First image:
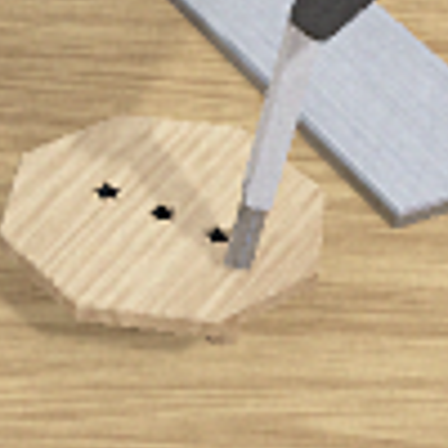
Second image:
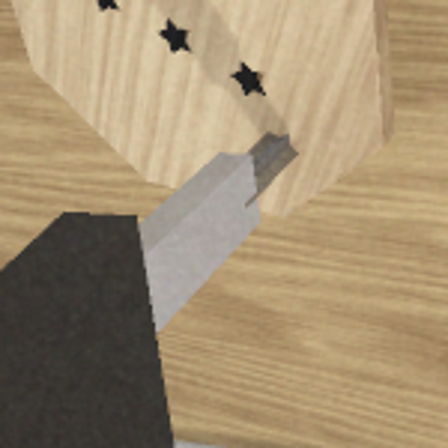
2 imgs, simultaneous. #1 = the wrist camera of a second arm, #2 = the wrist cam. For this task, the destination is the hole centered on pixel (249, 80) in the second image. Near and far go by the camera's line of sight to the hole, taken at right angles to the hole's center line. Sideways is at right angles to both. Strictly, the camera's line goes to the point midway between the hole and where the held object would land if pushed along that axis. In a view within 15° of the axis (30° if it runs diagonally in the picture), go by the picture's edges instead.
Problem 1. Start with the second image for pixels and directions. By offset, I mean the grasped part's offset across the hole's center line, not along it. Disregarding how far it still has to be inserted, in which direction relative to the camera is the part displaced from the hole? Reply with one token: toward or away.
away
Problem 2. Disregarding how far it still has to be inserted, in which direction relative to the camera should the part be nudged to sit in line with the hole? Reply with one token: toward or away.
toward
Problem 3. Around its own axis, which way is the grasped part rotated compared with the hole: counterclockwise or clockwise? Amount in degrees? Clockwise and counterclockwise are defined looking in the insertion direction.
Counterclockwise, 29 deg
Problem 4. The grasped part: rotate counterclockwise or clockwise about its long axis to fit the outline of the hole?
Clockwise
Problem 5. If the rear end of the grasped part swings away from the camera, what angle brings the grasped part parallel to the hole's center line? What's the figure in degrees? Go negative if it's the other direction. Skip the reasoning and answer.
+15
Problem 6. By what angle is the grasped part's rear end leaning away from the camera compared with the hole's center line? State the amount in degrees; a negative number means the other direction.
-15
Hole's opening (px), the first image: (217, 235)
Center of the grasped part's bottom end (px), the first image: (236, 266)
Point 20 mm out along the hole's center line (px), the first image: (234, 115)
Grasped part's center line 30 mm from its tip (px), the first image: (295, 58)
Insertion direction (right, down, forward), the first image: [-0.01, 0.65, 0.76]
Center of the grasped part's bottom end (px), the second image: (281, 146)
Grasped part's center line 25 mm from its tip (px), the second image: (171, 255)
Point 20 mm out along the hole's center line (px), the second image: (142, 196)
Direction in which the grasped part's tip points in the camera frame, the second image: [0.40, -0.49, 0.77]
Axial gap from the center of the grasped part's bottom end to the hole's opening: 0.7 mm
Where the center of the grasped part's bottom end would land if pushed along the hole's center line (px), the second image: (284, 143)
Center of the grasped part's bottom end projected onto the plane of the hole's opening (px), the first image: (235, 269)
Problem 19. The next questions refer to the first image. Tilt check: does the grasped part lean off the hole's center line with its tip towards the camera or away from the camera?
Towards
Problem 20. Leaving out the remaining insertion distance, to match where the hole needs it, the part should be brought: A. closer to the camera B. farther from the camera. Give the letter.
B
